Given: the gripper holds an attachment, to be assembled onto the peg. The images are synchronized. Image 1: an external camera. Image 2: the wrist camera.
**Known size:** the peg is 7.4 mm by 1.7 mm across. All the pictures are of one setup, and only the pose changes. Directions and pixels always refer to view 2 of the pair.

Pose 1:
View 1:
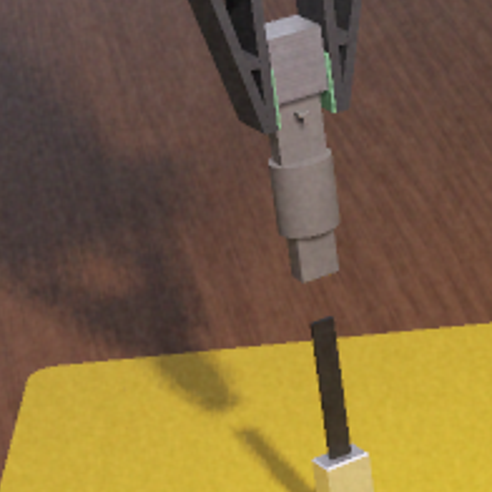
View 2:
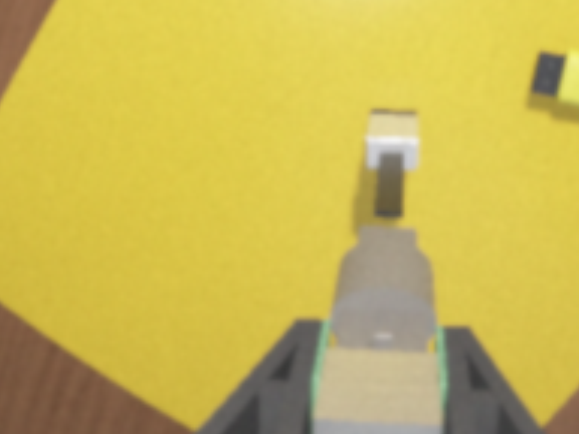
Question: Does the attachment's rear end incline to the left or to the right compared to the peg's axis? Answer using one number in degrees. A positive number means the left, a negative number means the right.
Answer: 0
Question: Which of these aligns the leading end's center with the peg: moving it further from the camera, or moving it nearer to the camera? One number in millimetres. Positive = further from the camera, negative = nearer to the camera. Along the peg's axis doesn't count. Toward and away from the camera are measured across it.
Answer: 0.0
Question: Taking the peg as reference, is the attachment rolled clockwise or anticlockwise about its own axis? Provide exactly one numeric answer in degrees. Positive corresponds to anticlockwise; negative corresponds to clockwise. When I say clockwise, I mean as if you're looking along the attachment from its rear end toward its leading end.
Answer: 0
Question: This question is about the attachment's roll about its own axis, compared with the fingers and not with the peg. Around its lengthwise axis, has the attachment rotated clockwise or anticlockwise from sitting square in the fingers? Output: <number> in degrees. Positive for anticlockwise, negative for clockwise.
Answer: 0
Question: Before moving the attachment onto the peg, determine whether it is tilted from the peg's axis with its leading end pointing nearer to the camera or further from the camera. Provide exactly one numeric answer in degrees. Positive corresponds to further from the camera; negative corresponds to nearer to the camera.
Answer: 0
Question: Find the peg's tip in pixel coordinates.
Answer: (388, 214)
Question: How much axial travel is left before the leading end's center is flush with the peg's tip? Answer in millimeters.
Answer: 15.3 mm

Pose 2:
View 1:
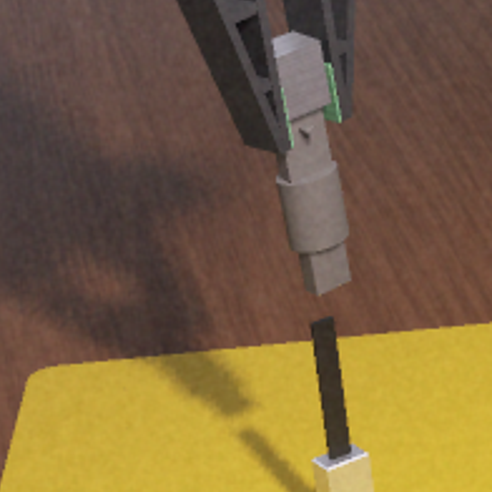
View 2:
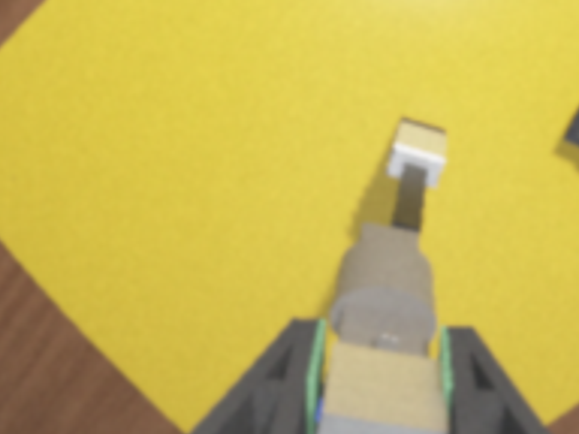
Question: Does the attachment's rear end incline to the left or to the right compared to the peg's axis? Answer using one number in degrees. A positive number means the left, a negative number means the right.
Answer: -3
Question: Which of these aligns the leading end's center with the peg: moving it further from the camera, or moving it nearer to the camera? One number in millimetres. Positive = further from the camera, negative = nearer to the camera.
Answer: 0.6
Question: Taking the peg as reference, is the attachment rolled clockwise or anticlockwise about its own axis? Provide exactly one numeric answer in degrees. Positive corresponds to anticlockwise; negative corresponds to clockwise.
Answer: 5
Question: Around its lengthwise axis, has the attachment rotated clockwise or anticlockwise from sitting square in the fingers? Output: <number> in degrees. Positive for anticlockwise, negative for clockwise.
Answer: -9
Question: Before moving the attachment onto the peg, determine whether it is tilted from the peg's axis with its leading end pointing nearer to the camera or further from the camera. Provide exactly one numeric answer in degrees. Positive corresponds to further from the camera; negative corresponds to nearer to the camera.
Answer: -1
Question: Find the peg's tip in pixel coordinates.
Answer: (406, 228)
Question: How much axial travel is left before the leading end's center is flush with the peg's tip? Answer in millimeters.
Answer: 10.3 mm

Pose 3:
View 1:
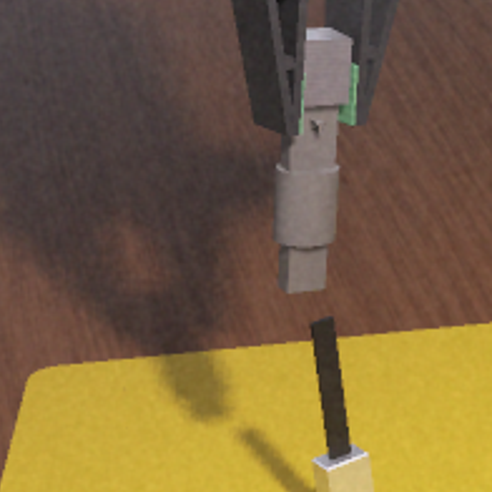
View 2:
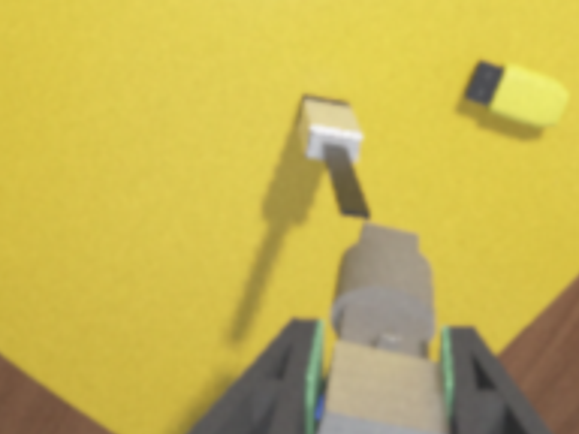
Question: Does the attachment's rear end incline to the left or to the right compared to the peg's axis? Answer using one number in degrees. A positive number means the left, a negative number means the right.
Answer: 10
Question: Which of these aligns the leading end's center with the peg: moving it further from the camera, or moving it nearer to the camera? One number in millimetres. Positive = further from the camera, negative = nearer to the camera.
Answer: -2.5
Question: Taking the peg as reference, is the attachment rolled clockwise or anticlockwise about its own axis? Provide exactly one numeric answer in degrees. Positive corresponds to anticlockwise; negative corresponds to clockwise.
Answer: -2
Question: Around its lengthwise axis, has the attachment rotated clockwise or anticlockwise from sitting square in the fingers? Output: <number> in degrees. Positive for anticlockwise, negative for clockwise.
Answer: -12
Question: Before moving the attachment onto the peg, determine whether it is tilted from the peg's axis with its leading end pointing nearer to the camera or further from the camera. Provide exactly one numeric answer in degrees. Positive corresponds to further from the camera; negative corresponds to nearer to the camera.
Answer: 6
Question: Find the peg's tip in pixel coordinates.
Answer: (355, 214)
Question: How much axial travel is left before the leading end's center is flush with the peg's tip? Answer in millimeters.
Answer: 12.5 mm

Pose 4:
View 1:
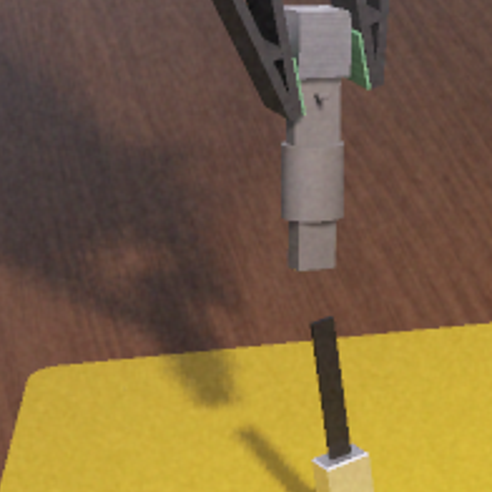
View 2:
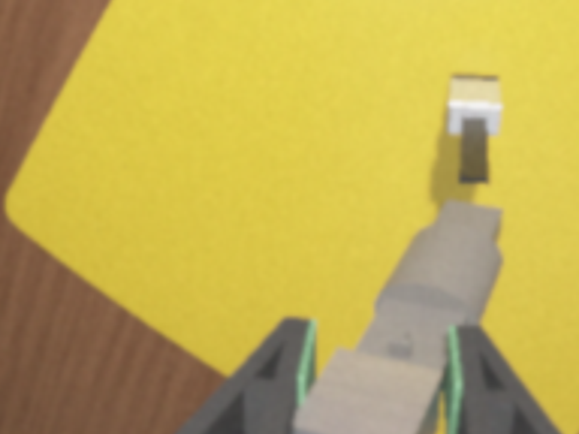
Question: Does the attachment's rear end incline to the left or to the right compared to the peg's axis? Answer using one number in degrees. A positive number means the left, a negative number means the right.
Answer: 13
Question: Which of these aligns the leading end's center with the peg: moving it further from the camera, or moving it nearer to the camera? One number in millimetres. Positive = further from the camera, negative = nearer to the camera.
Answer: -1.8
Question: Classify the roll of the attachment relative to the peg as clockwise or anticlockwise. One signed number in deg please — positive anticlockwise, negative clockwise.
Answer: 0
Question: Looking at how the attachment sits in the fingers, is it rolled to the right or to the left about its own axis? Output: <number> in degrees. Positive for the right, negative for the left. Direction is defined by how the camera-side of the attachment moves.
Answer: -1
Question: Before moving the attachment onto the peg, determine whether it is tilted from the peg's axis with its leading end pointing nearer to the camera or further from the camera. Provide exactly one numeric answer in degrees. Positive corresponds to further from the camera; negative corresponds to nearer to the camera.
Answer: -6
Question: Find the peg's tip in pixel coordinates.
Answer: (474, 180)
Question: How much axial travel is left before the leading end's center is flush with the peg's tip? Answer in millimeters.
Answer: 16.7 mm

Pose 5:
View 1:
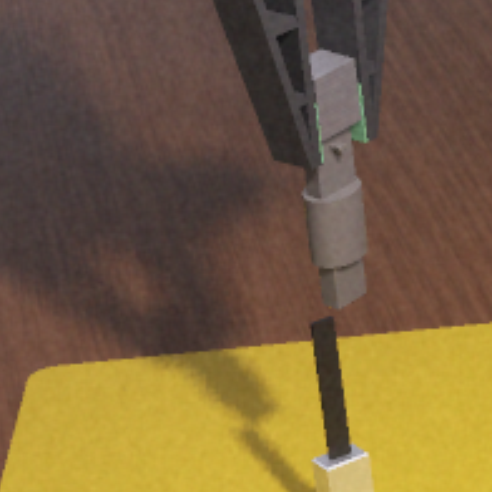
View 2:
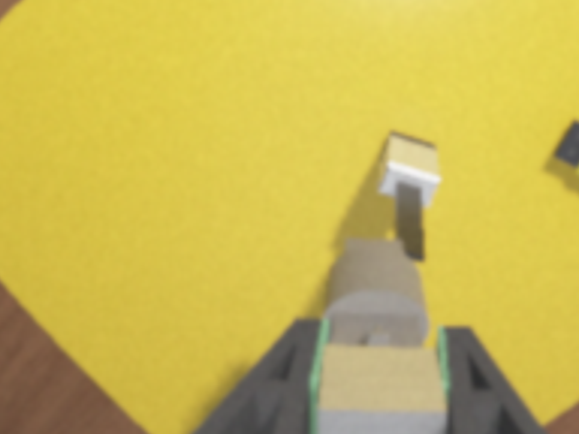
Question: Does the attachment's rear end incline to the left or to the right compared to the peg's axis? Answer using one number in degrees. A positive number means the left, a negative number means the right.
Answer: -3
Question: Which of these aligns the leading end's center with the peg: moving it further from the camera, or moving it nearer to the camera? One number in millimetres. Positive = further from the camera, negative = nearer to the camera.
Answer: 2.5
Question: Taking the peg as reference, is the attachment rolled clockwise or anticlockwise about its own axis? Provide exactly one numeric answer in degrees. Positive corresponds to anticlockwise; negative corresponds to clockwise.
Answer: 16
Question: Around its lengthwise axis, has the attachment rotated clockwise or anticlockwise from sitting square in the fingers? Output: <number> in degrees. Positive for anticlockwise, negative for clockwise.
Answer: 0
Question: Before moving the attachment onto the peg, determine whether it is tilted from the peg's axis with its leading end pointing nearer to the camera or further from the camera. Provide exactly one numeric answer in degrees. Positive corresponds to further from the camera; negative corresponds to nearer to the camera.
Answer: 4
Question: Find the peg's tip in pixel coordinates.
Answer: (409, 256)
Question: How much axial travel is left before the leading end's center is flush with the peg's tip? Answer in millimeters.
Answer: 4.3 mm
